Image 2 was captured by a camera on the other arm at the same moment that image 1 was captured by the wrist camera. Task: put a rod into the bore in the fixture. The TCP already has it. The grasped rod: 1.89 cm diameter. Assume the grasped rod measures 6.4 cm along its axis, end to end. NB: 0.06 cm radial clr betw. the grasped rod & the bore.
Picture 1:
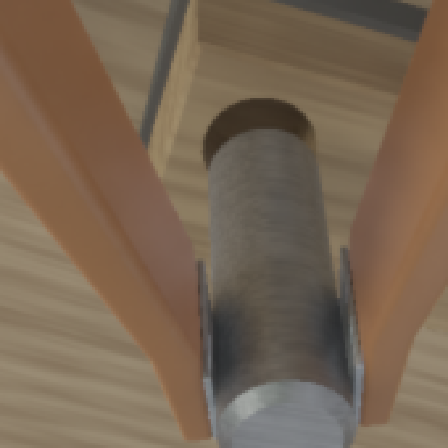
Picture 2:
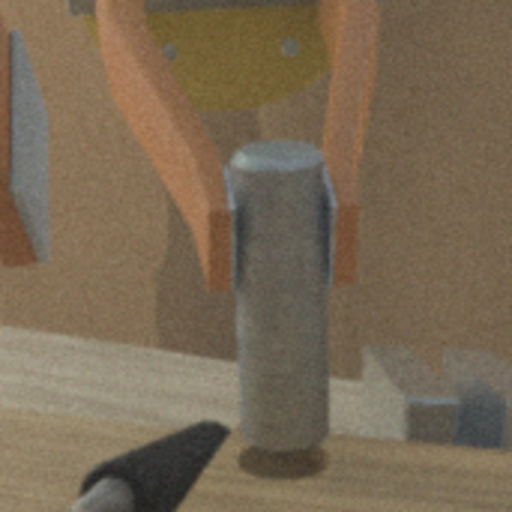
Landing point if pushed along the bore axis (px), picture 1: (261, 155)
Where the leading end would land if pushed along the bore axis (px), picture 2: (286, 461)
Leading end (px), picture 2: (285, 440)
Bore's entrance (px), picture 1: (259, 149)
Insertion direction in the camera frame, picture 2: [0.04, 0.94, 0.35]
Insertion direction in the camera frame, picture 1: [-0.03, -0.75, 0.66]
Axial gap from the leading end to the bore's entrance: 5 mm
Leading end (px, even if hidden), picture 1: (262, 171)
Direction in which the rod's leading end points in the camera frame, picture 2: [0.04, 0.94, 0.34]
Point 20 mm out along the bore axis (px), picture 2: (281, 373)
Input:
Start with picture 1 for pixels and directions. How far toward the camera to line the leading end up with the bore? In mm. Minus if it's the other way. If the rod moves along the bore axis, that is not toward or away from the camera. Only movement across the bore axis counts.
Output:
1
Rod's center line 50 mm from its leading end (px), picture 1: (281, 372)
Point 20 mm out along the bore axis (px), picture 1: (265, 219)
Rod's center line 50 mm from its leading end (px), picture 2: (279, 215)
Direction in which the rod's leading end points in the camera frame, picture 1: [-0.03, -0.75, 0.66]
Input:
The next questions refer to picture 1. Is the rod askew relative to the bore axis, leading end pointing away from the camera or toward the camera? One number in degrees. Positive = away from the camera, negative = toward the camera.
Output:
1
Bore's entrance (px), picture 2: (284, 459)
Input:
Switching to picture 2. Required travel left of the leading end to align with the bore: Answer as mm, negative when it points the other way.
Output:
0
